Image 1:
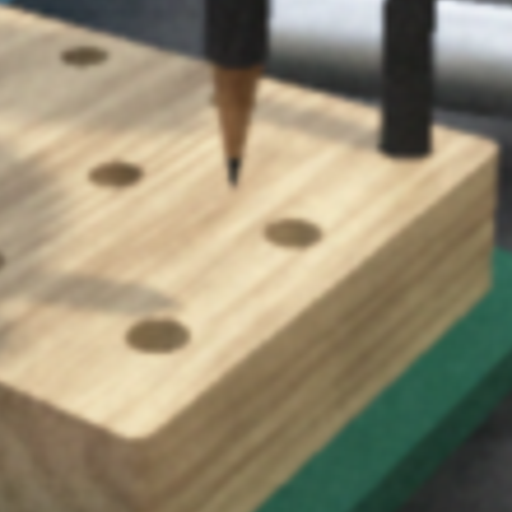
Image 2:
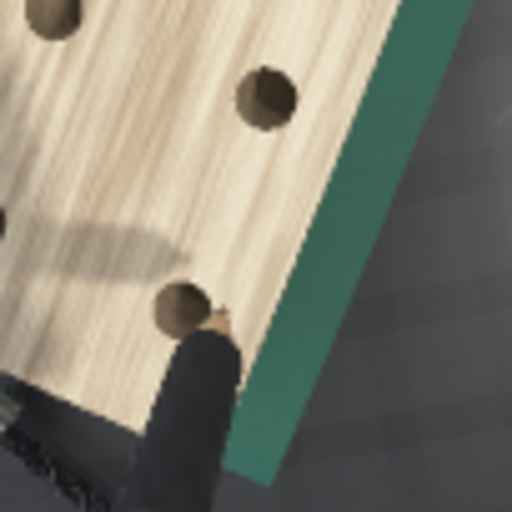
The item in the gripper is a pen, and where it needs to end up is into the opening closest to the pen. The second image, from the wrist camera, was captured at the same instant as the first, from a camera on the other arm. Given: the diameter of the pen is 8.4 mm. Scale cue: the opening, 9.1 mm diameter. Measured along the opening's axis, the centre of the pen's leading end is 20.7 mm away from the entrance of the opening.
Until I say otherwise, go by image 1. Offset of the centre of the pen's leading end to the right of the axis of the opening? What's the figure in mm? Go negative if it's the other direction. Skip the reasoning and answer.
10.5
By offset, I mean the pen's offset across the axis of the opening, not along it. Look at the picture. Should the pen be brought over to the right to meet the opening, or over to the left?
left
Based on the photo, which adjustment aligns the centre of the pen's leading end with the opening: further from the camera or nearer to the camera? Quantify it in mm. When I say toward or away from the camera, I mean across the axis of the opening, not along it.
3.4 mm nearer
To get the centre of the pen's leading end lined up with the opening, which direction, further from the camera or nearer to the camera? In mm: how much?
3.4 mm nearer
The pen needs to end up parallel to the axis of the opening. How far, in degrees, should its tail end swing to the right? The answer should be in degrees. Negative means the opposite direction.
-2
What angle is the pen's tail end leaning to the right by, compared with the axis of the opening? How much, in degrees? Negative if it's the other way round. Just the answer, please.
2
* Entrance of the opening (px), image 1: (157, 335)
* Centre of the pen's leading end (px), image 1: (233, 186)
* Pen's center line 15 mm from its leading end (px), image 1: (235, 87)
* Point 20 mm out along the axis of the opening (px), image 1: (153, 205)
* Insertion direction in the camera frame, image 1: [0.04, 0.92, 0.39]
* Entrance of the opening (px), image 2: (182, 311)
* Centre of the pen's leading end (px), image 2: (223, 308)
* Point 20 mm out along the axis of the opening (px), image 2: (155, 348)
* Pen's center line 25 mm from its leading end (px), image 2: (202, 380)
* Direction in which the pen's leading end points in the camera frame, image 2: [0.04, -0.14, 0.99]
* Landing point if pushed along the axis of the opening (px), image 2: (244, 273)
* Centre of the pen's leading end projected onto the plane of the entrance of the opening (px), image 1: (235, 321)
